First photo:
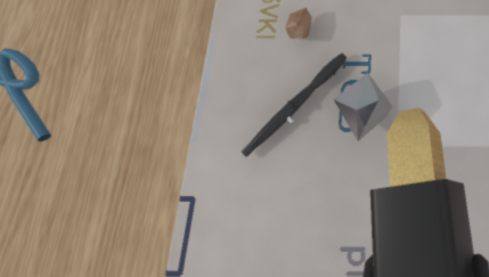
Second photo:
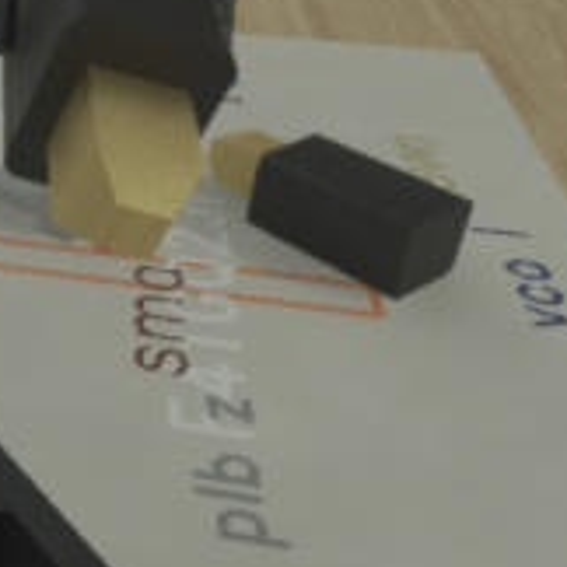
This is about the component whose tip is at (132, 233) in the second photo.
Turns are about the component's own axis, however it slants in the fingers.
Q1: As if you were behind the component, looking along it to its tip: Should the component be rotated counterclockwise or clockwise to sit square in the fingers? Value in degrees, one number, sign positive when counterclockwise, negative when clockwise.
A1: -18

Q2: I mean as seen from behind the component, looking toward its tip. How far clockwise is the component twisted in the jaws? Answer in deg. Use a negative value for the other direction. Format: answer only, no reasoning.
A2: -18

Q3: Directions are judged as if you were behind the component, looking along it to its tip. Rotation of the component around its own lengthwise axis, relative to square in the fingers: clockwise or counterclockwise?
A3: counterclockwise

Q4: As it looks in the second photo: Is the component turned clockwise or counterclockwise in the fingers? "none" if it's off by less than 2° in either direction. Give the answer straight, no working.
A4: clockwise
